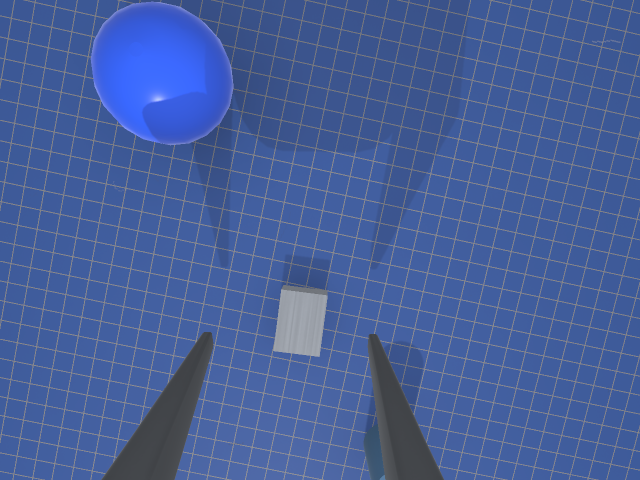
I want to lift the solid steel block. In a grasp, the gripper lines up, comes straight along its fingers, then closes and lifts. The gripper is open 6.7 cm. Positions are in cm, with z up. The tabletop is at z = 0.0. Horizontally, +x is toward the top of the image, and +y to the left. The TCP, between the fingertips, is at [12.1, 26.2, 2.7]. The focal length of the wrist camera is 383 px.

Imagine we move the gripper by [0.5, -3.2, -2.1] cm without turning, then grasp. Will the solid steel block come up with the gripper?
No

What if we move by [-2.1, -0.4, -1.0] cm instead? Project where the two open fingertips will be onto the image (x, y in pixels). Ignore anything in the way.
[228, 376] and [373, 378]

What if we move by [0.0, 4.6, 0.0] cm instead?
[104, 339] and [261, 340]

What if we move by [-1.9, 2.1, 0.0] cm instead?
[165, 381] and [320, 382]
